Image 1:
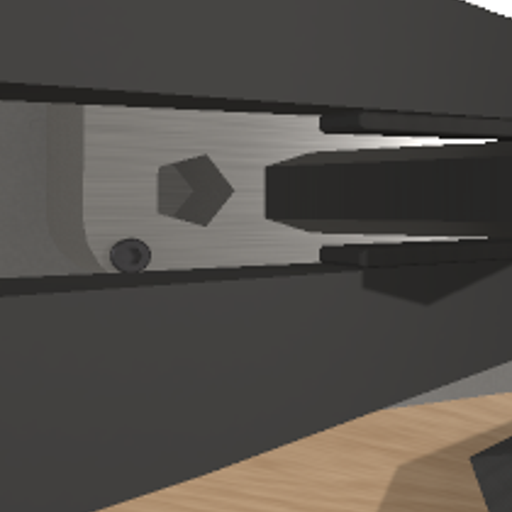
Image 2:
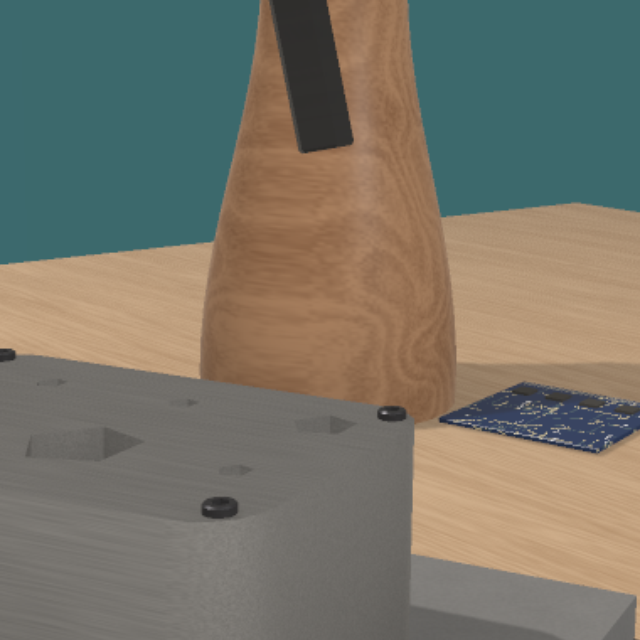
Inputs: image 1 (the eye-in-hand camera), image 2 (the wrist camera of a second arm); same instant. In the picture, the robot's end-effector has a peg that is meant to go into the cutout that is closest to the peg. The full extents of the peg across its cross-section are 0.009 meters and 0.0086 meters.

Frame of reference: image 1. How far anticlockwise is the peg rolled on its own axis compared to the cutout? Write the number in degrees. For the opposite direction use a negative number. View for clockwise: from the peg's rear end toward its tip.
+0.4
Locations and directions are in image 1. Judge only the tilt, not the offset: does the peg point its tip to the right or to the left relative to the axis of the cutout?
Left
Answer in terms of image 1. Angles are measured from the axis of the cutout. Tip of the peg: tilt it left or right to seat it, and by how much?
Right by 13.1°
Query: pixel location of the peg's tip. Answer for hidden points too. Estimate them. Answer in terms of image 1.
(296, 192)
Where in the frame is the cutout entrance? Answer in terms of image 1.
(193, 190)
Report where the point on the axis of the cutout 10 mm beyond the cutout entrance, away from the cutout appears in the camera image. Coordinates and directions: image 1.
(210, 190)
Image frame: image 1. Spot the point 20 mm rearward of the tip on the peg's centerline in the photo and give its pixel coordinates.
(407, 191)
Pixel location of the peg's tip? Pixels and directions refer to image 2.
(325, 149)
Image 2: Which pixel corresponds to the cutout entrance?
(323, 424)
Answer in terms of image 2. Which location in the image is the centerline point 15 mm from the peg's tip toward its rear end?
(306, 54)
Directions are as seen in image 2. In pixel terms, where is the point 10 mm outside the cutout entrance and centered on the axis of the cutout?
(324, 365)
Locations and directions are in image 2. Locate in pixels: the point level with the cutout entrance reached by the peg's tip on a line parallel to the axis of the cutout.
(321, 424)
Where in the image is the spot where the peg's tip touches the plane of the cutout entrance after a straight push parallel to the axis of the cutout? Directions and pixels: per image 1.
(196, 192)
